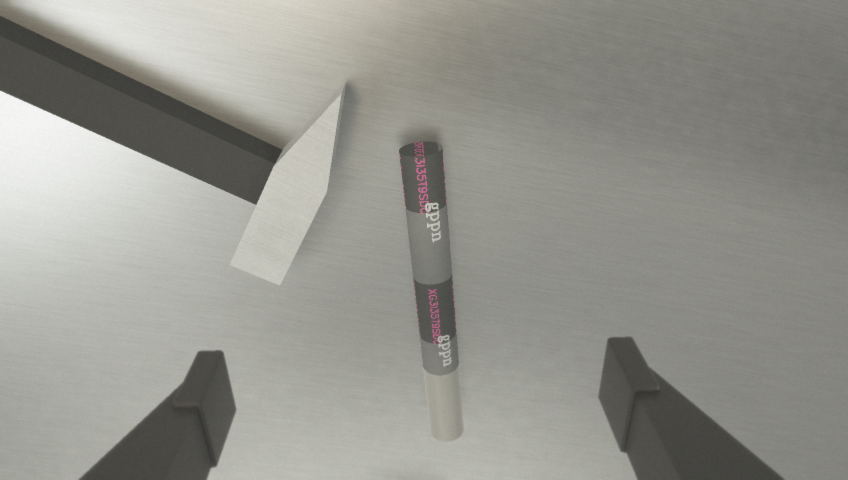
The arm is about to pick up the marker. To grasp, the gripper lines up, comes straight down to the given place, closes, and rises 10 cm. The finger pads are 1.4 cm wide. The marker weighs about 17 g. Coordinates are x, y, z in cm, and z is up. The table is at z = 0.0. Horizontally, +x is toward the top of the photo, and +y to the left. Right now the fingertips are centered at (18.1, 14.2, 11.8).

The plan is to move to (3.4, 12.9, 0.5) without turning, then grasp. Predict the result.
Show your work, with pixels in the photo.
Open fingertips: (363, 453) and (519, 447)
Their height above the table: 0.5 cm
Way in: clear.
Between the pads: nothing. They close 1.0 cm to the side of it.
Answer: The fingers miss it, and close on air.

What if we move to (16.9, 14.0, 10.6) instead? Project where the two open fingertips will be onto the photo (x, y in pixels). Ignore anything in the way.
(264, 381) and (590, 370)
